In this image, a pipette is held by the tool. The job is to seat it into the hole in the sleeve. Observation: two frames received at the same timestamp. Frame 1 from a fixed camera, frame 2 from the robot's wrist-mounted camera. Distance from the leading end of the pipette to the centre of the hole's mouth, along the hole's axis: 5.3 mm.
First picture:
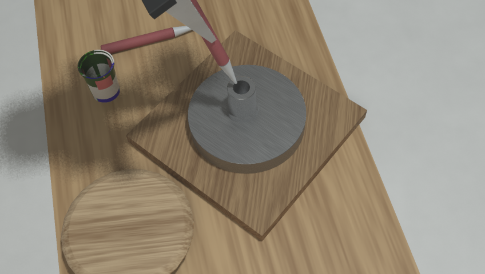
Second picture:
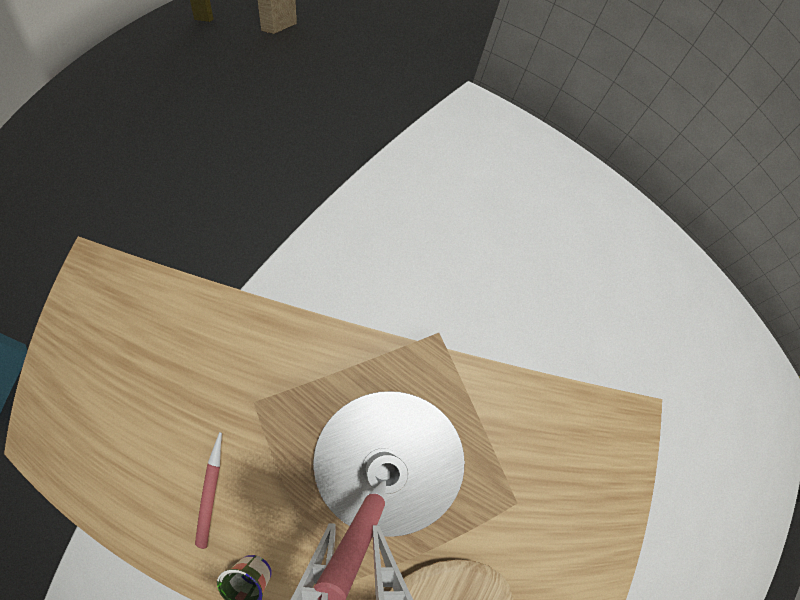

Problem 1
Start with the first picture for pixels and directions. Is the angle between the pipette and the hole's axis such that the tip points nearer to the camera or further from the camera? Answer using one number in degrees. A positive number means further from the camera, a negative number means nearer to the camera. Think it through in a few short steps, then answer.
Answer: Tip at (235, 83)
30 mm back along its center line: (221, 57)
If it were straight, that would be at (234, 58)
The difference has a component of 3.9 px further from the camera
At about 1.09 px/mm, that's 3.9 / 1.09 = 3.6 mm
Its back end leans asin(3.6 / 30) = 7° that way, so its tip points nearer to the camera
Final answer: -7
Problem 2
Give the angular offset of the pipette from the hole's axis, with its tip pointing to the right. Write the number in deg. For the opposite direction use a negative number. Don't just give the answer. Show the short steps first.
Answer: Tip at (235, 83)
30 mm back along its center line: (221, 57)
If it were straight, that would be at (234, 58)
The difference has a component of 13.3 px to the left
At about 1.38 px/mm, that's 13.3 / 1.38 = 9.6 mm
Its back end leans asin(9.6 / 30) = 19° that way, so its tip points to the right
Final answer: 19
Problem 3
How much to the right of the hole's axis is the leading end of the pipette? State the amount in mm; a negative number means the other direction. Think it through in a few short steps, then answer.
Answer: Tip at (235, 83), hole at (241, 87)
Gap along the axis ≈ 5.3 mm
Pushed straight in, it lands at (236, 87)
Its miss has a component of 5.1 px to the left
Scale that way ≈ 1.3 px/mm
Offset = 5.1 / 1.3 = 3.9 mm
Final answer: -3.9
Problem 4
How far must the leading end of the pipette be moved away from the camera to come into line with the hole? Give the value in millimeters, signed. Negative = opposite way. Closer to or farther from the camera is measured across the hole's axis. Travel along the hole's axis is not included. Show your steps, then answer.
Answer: Tip at (235, 83), hole at (241, 87)
Gap along the axis ≈ 5.3 mm
Pushed straight in, it lands at (236, 87)
Its miss has a component of 0.7 px further from the camera
Scale that way ≈ 1.06 px/mm
Offset = 0.7 / 1.06 = 0.7 mm
Final answer: -0.7
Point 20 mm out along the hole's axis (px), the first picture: (240, 71)
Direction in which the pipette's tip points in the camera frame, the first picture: [0.35, 0.56, 0.75]
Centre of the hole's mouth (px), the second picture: (387, 474)
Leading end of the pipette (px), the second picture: (384, 481)
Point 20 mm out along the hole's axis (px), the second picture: (391, 479)
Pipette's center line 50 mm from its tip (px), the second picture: (362, 528)
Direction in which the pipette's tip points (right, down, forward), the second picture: [0.12, 0.14, 0.98]
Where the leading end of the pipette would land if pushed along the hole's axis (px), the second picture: (383, 480)
